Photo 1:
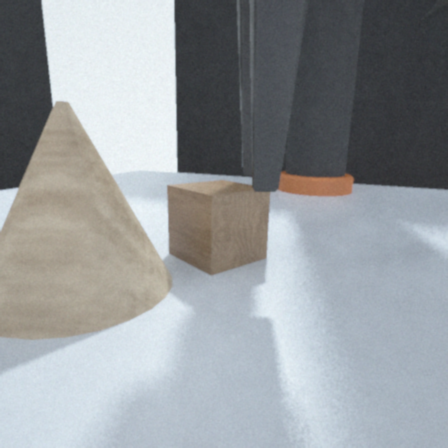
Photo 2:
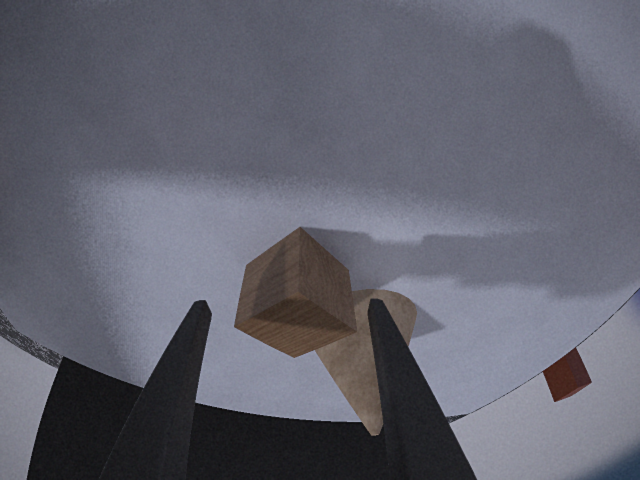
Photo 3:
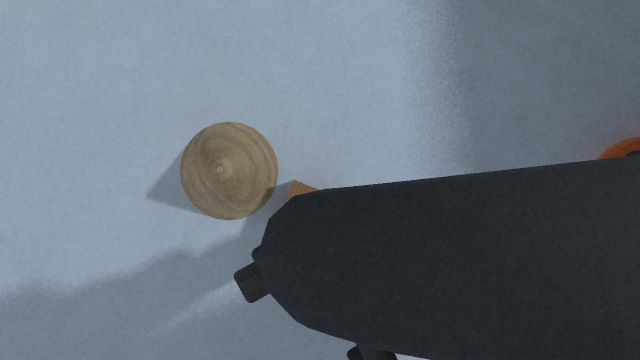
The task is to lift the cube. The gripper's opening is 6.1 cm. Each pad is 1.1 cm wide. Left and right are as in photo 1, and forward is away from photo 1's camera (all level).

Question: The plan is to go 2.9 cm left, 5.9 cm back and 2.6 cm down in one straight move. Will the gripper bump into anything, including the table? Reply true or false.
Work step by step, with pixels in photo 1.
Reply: Path of the gripper's tip: (257, 181) to (191, 272)
Height above the table: 4.1 cm to 1.4 cm
After 1.6 cm, a finger hits the cube at (233, 181).
Answer: true
